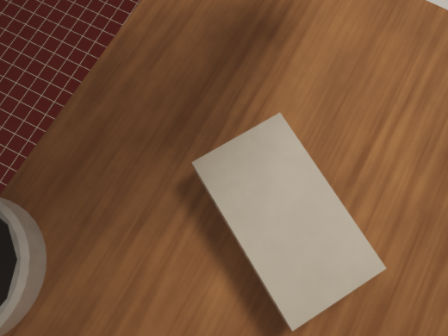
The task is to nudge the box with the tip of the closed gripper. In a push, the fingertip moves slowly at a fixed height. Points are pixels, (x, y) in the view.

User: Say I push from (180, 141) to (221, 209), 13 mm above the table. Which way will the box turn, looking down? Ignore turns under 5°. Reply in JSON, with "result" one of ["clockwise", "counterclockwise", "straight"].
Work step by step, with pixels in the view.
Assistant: In the view, it goes mostly down.
The center of mass is at (282, 215).
The push's line passes left of the center of mass.
Pushing down, left of the center of mass, turns it counterclockwise.
Answer: {"result": "counterclockwise"}
